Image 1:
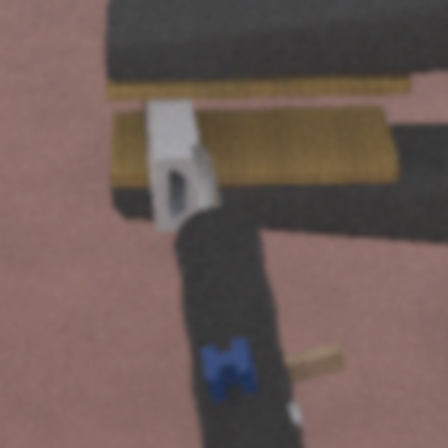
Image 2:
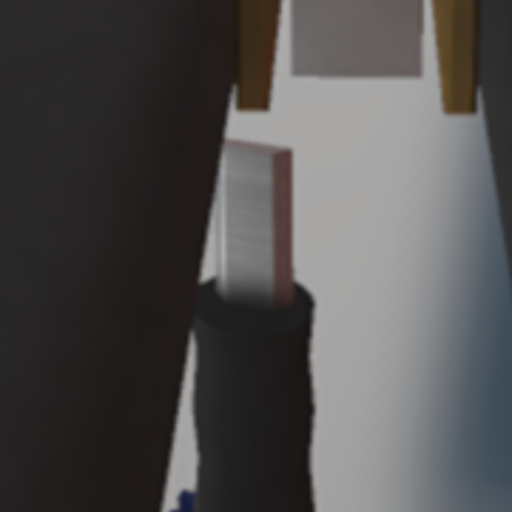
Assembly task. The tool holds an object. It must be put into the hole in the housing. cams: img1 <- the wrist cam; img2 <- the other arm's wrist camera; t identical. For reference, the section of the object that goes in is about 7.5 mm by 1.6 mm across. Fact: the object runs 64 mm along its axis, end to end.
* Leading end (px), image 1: (204, 164)
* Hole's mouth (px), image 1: (178, 194)
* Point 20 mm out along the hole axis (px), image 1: (192, 300)
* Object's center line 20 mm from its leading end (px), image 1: (223, 275)
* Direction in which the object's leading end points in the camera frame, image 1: [-0.03, -0.68, 0.73]
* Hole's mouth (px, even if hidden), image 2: (356, 64)
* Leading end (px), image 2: (250, 146)
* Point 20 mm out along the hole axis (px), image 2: (355, 267)
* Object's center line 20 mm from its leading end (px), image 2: (252, 347)
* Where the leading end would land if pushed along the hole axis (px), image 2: (249, 75)
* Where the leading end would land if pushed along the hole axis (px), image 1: (199, 132)
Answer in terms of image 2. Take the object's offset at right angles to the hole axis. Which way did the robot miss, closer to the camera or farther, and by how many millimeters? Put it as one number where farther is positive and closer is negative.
-2 mm
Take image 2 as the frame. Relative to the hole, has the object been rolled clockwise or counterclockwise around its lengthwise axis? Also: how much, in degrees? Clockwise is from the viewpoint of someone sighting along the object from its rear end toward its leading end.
16° counterclockwise
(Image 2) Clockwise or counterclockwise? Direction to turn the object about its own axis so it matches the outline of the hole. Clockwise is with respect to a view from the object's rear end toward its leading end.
Clockwise
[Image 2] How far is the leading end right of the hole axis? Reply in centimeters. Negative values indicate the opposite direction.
-0.9
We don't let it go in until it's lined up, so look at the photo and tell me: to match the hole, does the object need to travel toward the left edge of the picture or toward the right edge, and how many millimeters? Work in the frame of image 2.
Toward the right edge, 9 mm
